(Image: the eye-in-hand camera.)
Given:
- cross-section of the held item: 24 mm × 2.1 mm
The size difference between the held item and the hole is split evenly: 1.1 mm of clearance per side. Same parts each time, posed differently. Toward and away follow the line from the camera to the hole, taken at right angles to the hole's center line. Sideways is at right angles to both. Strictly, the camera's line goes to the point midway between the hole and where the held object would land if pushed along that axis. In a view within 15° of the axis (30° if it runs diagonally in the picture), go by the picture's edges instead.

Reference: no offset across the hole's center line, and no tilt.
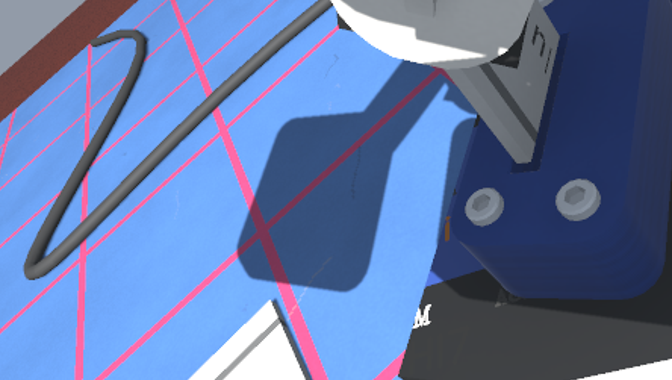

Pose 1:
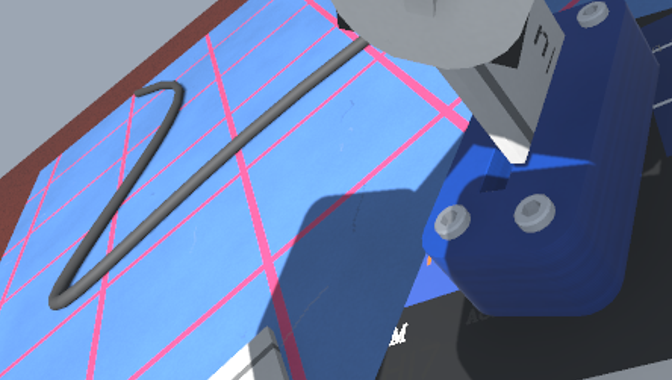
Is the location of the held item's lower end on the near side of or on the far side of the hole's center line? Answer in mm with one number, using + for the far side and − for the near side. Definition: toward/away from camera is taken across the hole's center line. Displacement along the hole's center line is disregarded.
-4

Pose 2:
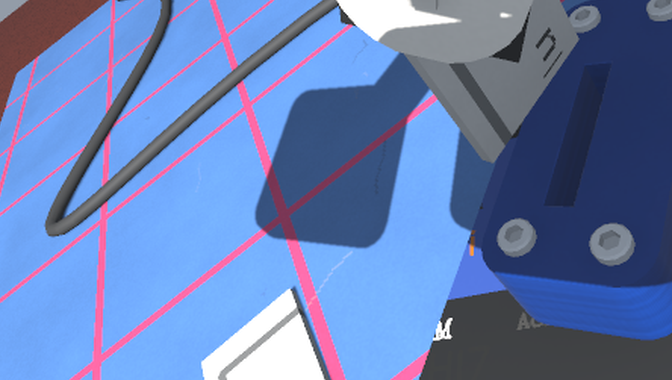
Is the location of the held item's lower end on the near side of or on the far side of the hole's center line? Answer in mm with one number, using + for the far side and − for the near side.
+4
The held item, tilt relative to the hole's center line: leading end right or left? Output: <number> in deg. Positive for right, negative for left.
0

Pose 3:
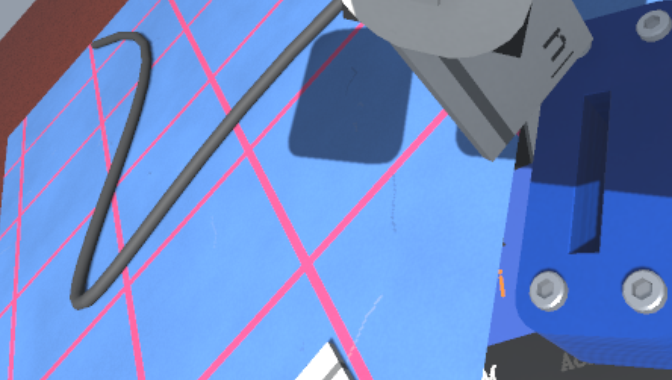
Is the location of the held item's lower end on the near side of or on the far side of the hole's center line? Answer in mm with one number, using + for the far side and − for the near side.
+7
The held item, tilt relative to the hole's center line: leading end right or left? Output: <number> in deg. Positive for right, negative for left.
-6

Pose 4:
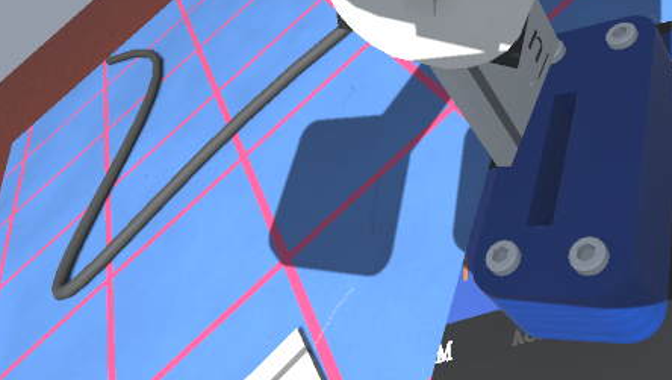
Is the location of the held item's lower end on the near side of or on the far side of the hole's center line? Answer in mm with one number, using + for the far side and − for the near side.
-1
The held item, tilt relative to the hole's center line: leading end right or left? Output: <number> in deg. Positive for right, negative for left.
-4

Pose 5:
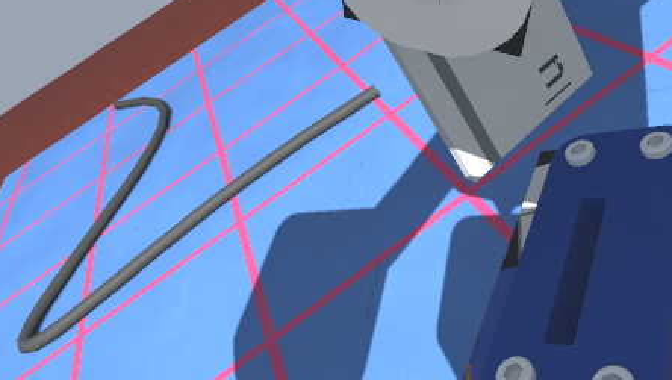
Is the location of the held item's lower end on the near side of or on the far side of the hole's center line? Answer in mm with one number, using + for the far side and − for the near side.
+6

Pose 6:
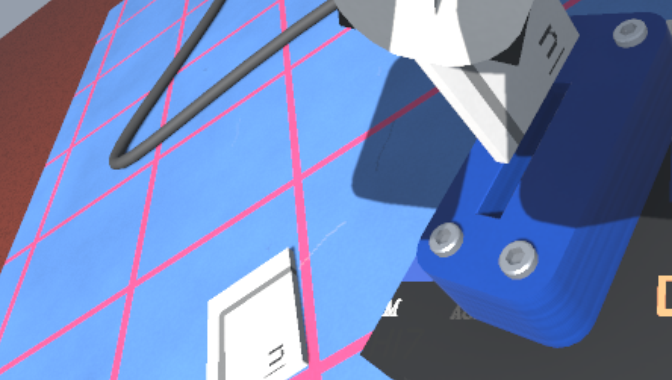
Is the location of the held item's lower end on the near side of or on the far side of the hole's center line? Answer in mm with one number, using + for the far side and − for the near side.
-2
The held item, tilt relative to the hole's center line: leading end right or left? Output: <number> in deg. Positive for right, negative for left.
+1
